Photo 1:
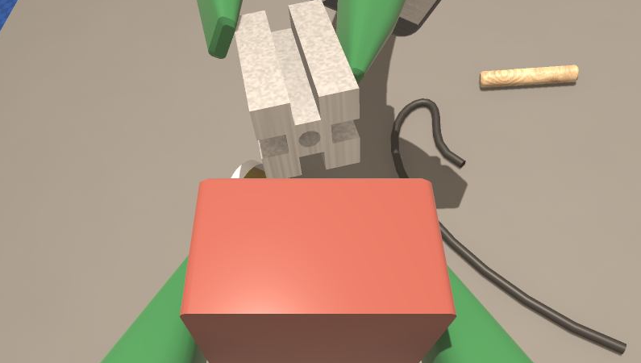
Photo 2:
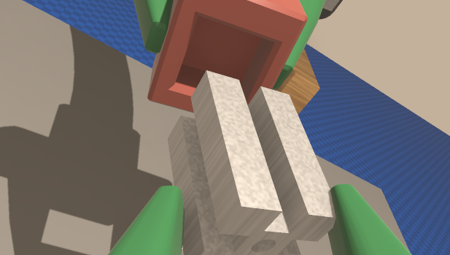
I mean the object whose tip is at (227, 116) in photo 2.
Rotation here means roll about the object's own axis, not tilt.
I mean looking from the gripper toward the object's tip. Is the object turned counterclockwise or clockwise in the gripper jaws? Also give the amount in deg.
Clockwise, 30 degrees
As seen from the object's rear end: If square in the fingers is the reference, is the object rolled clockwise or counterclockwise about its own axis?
Clockwise
